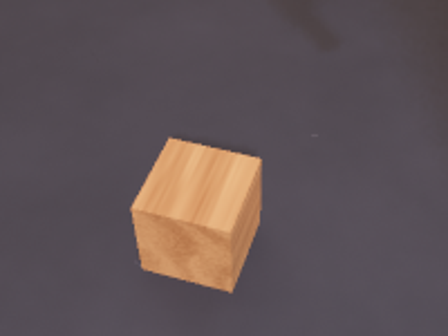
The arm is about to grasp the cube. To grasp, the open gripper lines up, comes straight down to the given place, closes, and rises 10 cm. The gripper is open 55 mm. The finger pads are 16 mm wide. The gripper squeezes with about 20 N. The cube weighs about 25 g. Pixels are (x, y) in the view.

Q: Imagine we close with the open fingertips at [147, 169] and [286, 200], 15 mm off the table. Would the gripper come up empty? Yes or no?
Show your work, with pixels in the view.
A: Way in: clear.
The fingers overlap it by 19 mm from their tips.
Width at the pads: 34 mm
Once gripped, the pads press on it head-on.
Weight: about 25 g
Center of mass: [200, 215], 15 mm horizontally from the middle of where it's gripped
The pads can hold that.
Answer: No
